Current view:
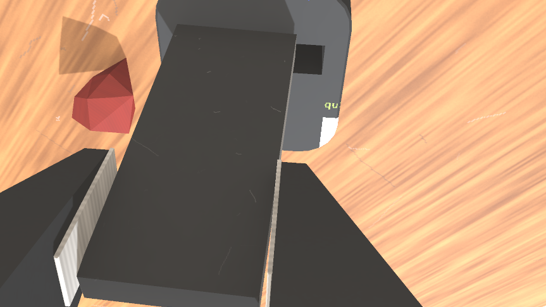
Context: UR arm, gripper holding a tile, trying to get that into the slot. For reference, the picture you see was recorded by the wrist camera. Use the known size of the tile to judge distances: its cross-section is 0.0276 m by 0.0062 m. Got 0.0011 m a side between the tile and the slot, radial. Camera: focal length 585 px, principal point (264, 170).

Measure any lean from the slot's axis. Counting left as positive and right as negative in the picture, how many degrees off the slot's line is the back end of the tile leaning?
2.4°
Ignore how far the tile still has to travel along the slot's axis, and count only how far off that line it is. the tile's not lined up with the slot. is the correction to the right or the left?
to the right
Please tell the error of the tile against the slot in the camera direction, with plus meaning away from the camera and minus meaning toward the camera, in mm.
-3.9 mm
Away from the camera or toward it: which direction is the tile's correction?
Away from the camera.
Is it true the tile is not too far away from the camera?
Yes
